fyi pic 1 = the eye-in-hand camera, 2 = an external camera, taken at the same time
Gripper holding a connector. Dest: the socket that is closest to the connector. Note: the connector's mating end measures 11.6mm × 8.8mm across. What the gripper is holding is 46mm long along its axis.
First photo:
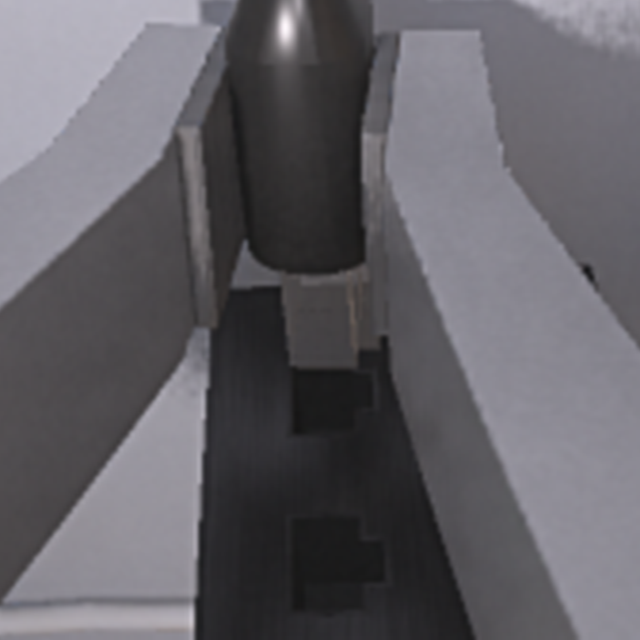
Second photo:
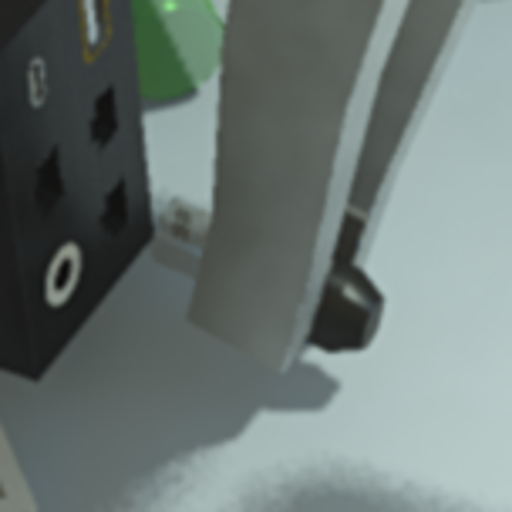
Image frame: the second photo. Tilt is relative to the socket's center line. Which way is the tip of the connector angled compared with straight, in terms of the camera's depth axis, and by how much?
Toward the camera, 6°
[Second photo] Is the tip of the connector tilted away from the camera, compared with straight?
No
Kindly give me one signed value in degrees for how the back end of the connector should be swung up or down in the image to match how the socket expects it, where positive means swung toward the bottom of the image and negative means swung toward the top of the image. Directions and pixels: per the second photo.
-6°
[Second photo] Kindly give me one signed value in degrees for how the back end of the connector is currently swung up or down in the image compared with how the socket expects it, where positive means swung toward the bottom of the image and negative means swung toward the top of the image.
+6°
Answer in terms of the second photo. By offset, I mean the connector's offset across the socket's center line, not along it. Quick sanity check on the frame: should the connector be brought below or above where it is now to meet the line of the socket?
Above
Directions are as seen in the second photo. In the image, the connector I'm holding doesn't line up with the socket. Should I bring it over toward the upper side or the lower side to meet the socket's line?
upper
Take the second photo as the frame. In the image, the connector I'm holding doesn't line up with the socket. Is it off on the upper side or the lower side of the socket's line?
lower
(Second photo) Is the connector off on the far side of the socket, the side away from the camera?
No
